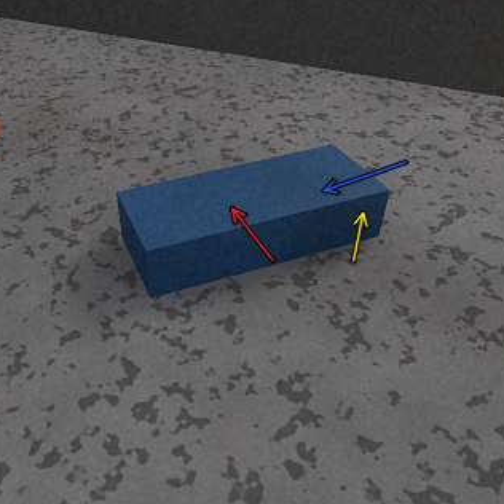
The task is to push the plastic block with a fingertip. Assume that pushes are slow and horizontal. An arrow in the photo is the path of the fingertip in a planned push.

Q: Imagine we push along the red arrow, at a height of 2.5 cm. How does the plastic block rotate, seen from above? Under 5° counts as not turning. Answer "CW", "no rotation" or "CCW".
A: CW
